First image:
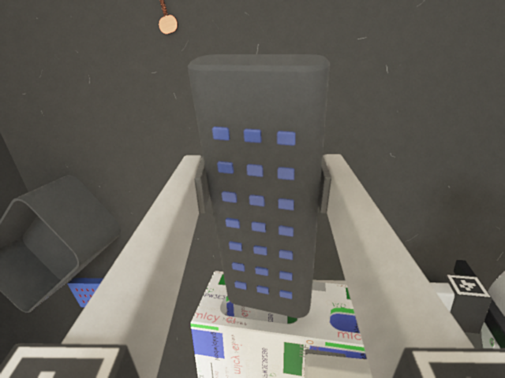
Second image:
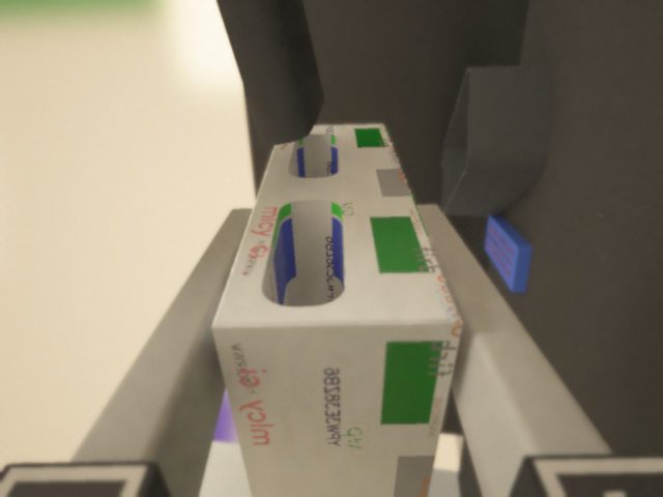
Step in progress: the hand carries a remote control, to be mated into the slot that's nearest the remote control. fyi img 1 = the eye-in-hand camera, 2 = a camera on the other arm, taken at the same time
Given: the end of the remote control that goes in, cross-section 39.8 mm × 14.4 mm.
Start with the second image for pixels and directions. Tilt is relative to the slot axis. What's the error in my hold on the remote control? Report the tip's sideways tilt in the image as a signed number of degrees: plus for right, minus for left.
12°
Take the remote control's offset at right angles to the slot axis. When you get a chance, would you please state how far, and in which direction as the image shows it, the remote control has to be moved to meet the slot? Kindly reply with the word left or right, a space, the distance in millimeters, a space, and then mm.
right 5.1 mm
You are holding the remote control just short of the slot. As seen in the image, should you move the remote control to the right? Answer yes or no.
Yes
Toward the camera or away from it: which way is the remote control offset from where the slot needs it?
Toward
